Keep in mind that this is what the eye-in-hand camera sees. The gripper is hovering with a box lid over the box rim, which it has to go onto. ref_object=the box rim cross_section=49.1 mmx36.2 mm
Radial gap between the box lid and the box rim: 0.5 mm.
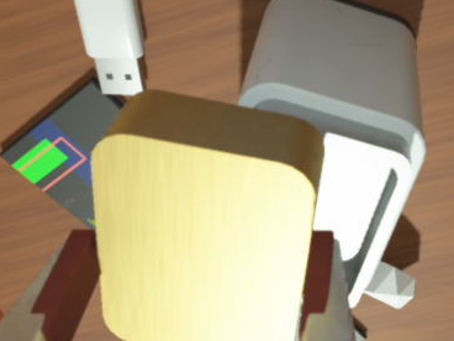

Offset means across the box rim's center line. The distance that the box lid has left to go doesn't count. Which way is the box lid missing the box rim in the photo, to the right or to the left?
It's missing it to the left.
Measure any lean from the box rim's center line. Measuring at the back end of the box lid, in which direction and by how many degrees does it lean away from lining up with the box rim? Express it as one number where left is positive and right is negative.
+3°
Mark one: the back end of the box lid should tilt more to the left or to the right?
right
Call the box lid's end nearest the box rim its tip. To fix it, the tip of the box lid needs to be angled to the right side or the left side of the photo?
It needs to be angled to the left side.
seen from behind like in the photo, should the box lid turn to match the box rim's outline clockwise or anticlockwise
clockwise
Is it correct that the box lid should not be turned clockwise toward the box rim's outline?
No
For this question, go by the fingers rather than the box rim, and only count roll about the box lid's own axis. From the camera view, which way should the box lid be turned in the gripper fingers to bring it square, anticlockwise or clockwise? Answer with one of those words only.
anticlockwise
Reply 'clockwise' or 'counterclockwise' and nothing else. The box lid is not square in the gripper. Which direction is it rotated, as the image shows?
clockwise
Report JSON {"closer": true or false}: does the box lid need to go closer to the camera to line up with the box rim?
{"closer": false}
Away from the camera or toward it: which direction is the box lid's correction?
Away from the camera.
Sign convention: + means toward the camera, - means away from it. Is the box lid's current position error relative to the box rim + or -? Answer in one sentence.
The error is +.
